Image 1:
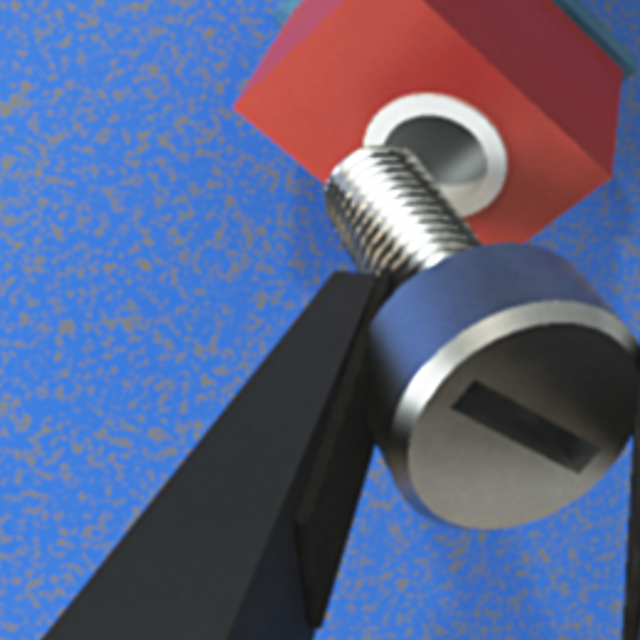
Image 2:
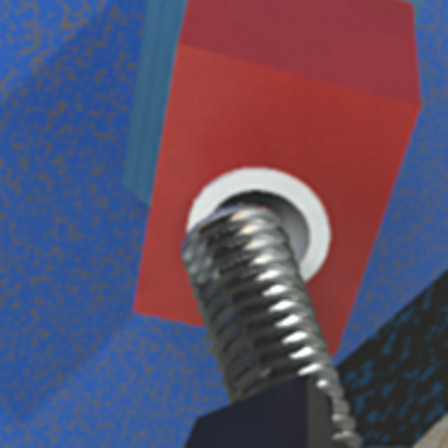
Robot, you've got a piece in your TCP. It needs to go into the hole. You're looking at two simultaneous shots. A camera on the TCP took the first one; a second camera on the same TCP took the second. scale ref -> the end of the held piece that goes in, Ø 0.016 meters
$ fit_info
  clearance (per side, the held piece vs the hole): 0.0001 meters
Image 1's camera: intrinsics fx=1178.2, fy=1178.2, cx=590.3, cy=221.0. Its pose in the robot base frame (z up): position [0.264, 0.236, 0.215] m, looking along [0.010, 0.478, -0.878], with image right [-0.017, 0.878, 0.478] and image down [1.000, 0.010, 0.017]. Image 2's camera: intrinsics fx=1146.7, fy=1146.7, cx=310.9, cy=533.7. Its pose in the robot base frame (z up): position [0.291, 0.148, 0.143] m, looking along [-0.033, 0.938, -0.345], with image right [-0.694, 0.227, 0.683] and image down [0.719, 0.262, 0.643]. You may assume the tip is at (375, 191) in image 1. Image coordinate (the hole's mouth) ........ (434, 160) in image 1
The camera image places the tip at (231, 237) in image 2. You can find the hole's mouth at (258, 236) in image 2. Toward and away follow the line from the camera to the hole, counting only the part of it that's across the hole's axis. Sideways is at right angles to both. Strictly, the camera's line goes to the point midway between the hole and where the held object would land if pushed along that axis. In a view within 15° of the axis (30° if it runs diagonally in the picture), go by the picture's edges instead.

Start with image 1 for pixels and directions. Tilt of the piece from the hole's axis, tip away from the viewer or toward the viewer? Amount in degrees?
16° away
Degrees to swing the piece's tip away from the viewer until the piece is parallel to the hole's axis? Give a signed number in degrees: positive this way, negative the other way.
-16
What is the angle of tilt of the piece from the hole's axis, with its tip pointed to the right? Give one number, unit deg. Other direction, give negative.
-25
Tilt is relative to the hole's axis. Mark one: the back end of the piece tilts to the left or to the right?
right
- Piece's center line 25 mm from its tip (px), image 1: (430, 276)
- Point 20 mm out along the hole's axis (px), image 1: (409, 237)
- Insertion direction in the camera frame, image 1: [0.07, -0.58, 0.81]
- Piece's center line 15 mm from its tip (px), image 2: (260, 323)
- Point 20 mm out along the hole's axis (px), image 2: (250, 314)
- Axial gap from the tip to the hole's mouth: 9.8 mm
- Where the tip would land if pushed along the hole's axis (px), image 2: (235, 200)
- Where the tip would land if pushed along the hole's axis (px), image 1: (389, 155)
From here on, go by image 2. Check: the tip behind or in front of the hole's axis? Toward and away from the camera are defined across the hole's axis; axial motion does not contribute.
In front
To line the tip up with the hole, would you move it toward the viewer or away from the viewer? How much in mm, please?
5.6 mm away
